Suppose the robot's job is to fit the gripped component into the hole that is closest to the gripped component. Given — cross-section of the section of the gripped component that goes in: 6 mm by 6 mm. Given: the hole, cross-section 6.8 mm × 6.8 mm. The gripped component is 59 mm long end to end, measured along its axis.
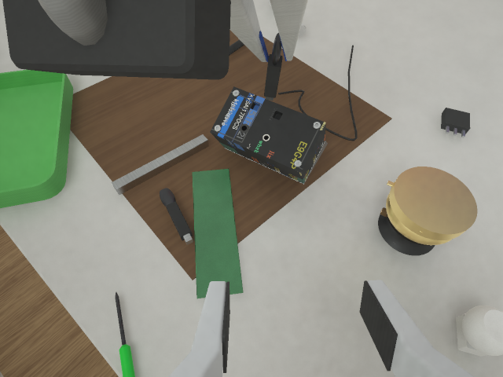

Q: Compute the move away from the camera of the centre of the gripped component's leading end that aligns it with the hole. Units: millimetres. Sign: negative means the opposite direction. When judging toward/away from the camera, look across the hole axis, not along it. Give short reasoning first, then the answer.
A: Tip at [269, 97], hole at [277, 115]
Gap along the axis ≈ 29.1 mm
Pushed straight in, it lands at [274, 112]
Its miss has a component of 3.6 px away from the camera
Scale that way ≈ 1.09 px/mm
Offset = 3.6 / 1.09 = 3.3 mm
Final answer: -3.3
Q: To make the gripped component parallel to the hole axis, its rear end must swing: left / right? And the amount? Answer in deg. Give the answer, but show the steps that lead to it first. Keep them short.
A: Tip at [269, 97]
50 mm back along its center line: [277, 48]
If it were straight, that would be at [257, 60]
The difference has a component of 22.2 px right
At about 1.64 px/mm, that's 22.2 / 1.64 = 13.5 mm
Its rear end leans asin(13.5 / 50) = 16° that way, so its tip points left
Final answer: Left, 16°
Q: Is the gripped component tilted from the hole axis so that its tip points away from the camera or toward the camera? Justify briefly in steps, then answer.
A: Tip at [269, 97]
50 mm back along its center line: [277, 48]
If it were straight, that would be at [257, 60]
The difference has a component of 6.2 px away from the camera
At about 1.42 px/mm, that's 6.2 / 1.42 = 4.4 mm
Its rear end leans asin(4.4 / 50) = 5° that way, so its tip points toward the camera
Final answer: Toward
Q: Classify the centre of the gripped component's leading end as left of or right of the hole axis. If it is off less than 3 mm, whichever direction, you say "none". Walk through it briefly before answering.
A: Tip at [269, 97], hole at [277, 115]
Gap along the axis ≈ 29.1 mm
Pushed straight in, it lands at [274, 112]
Its miss has a component of 1.8 px left
Scale that way ≈ 1.19 px/mm
Offset = 1.8 / 1.19 = 1.5 mm
Final answer: none
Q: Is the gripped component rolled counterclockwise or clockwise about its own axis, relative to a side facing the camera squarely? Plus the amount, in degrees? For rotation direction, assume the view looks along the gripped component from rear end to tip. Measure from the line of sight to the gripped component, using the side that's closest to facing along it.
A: Can't tell exactly from this view: somewhere between 3° clockwise and 33° counterclockwise. I'd look again from closer, or from another side.
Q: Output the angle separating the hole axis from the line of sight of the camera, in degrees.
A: 24°
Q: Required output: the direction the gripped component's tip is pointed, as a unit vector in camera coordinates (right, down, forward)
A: [-0.04, 0.34, 0.94]
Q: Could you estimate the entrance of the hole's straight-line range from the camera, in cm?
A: 28.4 cm
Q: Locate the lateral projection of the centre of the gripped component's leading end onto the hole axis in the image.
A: [272, 100]
